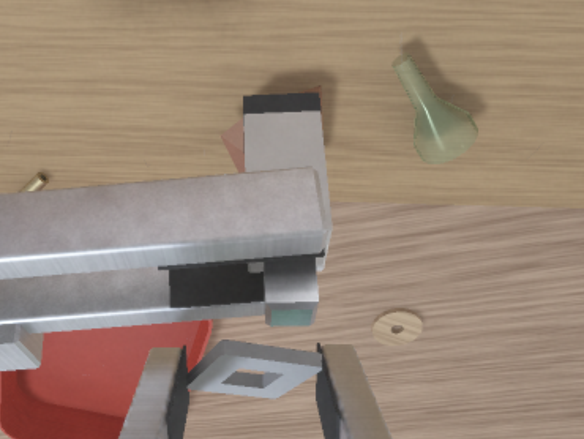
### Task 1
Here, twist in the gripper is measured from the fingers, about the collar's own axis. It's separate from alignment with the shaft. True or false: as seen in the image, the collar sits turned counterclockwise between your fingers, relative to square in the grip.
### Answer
False

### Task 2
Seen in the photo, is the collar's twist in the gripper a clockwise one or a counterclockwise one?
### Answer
It's a clockwise twist.

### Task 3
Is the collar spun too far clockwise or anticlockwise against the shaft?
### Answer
clockwise

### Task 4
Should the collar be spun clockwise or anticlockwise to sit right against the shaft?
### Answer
anticlockwise

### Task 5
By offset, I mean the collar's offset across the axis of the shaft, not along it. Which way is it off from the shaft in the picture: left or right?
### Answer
Left

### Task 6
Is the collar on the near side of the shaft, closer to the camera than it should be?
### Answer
No

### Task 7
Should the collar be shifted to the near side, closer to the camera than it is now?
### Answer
Yes

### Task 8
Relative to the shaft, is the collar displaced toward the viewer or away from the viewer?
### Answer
Away from the viewer
